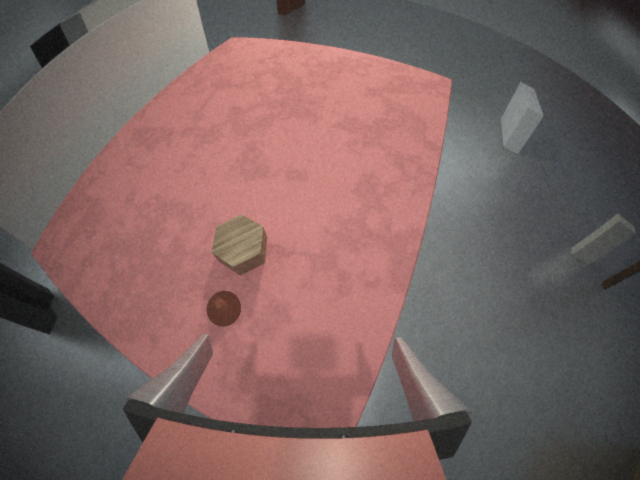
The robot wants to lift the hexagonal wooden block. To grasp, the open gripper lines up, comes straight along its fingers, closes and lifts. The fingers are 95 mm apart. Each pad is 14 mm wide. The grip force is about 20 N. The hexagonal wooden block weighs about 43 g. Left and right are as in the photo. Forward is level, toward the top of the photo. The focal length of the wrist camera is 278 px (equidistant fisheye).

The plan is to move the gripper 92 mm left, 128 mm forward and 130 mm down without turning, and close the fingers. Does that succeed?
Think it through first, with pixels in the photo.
Open fingertips: [194, 239] and [271, 239]
Their height above the table: 12 mm
Way in: clear.
The fingers overlap it by 26 mm from their tips.
Width at the pads: 54 mm
Once gripped, the pads press on it head-on.
Weight: about 43 g
Center of mass: [240, 244]
The pads can hold that.
Answer: Yes
